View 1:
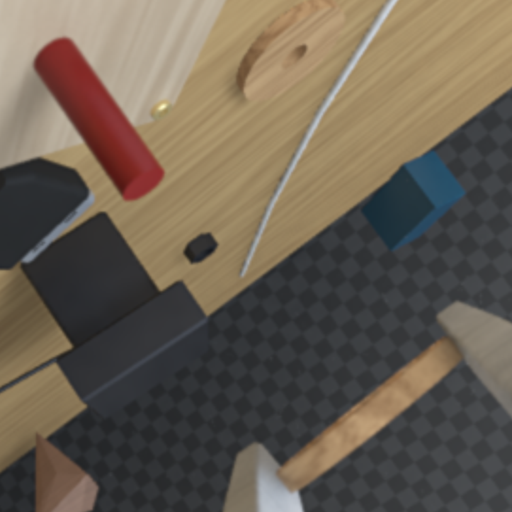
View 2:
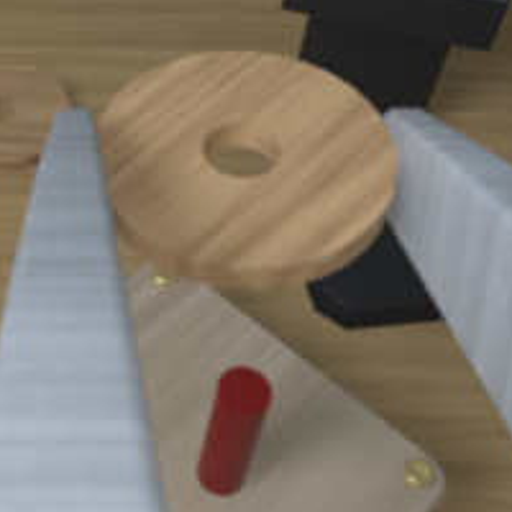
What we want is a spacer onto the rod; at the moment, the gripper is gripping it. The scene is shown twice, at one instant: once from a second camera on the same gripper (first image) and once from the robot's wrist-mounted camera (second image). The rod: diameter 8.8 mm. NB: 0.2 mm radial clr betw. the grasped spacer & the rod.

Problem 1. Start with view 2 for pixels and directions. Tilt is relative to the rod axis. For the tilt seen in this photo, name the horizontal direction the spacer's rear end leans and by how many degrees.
Left, 5°

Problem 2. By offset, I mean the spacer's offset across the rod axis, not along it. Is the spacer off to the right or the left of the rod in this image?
The left
